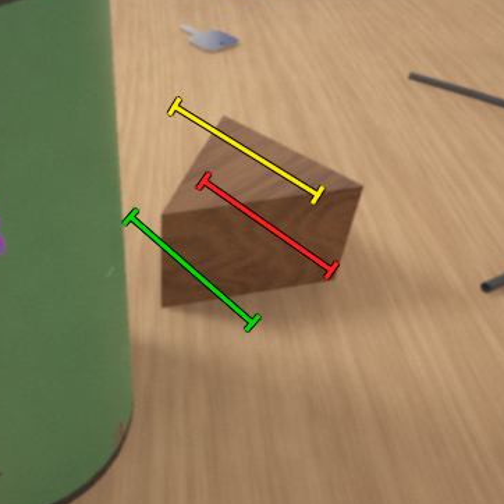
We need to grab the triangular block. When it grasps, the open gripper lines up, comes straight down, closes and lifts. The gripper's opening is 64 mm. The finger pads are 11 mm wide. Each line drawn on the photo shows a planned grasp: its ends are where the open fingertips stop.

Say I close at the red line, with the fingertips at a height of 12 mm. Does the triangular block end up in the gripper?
Yes.
